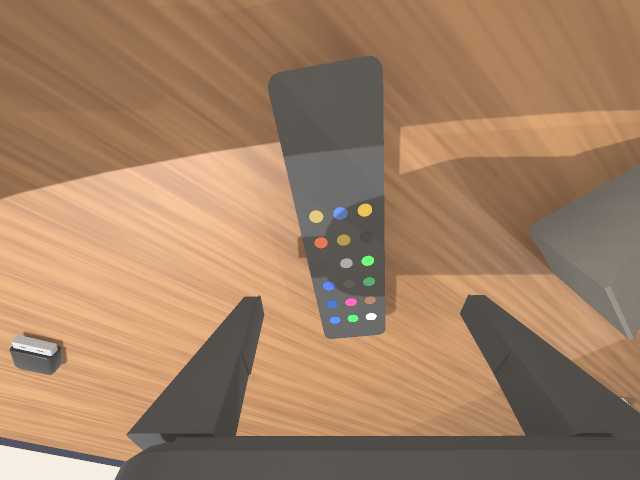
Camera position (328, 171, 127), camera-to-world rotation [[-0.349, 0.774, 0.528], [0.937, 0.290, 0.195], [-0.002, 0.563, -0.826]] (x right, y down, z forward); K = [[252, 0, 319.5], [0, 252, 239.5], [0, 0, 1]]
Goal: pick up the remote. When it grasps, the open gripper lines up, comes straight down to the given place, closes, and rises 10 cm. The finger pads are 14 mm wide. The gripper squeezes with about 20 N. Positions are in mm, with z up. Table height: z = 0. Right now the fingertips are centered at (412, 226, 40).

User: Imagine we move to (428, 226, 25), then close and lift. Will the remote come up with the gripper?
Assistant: No
